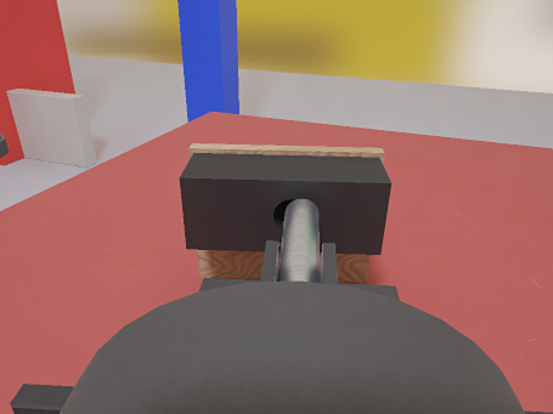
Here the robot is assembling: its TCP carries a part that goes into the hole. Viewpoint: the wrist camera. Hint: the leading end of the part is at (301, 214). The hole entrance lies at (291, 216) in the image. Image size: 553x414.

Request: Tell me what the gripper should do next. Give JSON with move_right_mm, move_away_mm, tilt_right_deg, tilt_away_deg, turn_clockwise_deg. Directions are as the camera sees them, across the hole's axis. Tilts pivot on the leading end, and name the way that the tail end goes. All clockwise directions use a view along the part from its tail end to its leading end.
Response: {"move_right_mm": -3.8, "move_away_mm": 2.8, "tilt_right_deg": 2, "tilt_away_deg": 0, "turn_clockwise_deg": 0}
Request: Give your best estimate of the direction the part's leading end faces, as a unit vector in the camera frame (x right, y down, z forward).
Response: [0.07, -0.55, 0.83]
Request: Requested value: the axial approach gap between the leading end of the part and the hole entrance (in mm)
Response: 5.0
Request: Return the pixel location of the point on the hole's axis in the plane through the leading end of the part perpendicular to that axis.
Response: (291, 221)
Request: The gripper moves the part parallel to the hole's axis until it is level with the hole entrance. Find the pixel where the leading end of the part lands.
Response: (301, 208)
